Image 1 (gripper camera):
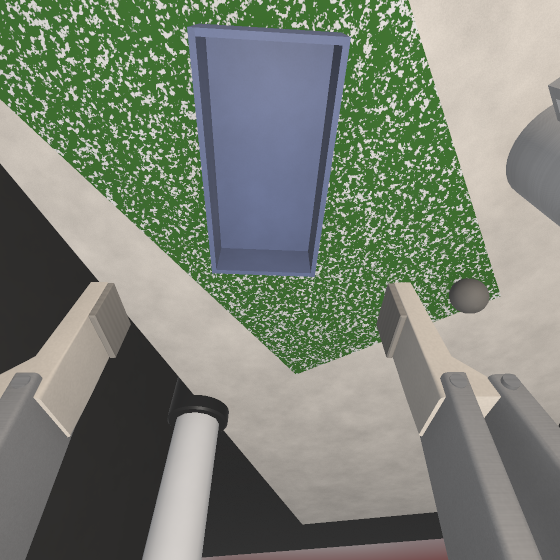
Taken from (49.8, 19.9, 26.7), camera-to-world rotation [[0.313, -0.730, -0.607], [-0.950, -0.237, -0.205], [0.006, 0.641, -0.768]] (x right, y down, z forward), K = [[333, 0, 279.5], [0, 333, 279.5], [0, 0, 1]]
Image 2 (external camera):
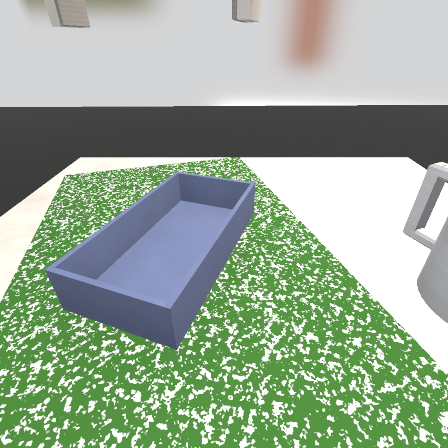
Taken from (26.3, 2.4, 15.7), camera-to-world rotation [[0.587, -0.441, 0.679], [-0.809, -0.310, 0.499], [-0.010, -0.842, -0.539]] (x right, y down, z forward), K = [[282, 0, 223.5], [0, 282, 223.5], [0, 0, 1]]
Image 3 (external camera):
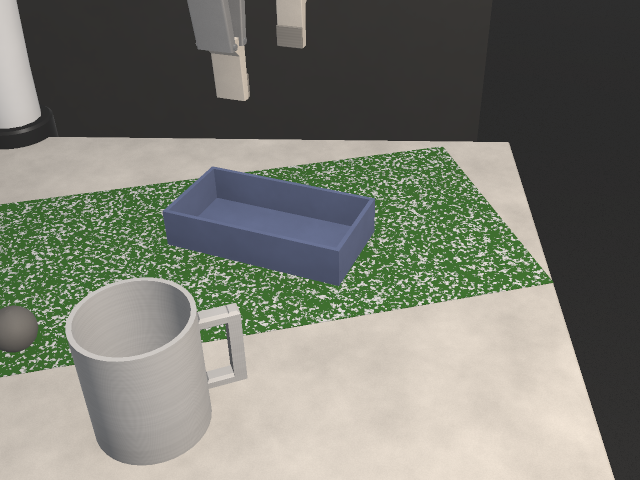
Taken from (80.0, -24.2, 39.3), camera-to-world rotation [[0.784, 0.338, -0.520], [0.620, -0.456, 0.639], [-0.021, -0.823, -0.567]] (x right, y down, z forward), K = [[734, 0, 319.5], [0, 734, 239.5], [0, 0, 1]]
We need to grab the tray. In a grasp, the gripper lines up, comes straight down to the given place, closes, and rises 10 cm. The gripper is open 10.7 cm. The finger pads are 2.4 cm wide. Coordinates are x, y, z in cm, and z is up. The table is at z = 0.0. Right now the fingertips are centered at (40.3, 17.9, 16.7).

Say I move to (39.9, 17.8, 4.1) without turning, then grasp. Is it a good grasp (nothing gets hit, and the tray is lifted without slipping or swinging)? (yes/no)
no
